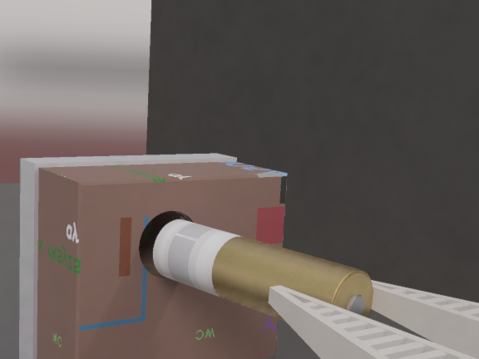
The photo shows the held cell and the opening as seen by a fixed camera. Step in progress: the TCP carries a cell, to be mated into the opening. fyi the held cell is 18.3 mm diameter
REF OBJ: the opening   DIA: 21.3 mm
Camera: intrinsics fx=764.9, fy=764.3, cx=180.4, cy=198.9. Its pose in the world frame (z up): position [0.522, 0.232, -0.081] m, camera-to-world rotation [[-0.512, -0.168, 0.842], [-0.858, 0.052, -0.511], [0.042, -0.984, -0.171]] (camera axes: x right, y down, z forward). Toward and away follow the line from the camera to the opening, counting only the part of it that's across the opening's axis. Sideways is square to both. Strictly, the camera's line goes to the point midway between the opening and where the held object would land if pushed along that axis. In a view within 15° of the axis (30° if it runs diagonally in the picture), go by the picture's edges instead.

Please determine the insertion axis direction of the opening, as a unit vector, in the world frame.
[1.00, 0.00, 0.00]
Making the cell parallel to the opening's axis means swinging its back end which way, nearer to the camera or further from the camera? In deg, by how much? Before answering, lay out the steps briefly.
Tip at (174, 248)
50 mm back along its center line: (304, 290)
If it were straight, that would be at (275, 292)
The difference has a component of 29.1 px further from the camera
At about 2.93 px/mm, that's 29.1 / 2.93 = 9.9 mm
Its back end leans asin(9.9 / 50) = 11° that way, so its tip points nearer to the camera
Answer: 11° nearer
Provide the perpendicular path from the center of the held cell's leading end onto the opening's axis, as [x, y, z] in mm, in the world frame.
[0.0, 0.2, 0.6]
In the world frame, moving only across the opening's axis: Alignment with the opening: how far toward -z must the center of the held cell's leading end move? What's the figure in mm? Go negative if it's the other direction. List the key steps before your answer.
Move toward the bottom of the picture ≈ -0.4 mm, along [0.00, 0.42, -0.91]
Move further from the camera ≈ -0.4 mm, along [0.00, -0.91, -0.42]
z: -0.4 × -0.91 + -0.4 × -0.42 = 0.5 mm
Answer: -0.5
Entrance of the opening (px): (169, 244)
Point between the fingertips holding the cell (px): (311, 288)
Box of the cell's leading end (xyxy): [152, 219, 196, 277]
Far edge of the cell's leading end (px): (193, 257)
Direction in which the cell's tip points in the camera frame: [-0.68, -0.17, 0.71]
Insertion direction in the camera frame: [-0.51, -0.17, 0.84]
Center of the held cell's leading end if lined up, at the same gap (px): (174, 246)
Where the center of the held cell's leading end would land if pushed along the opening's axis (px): (169, 246)
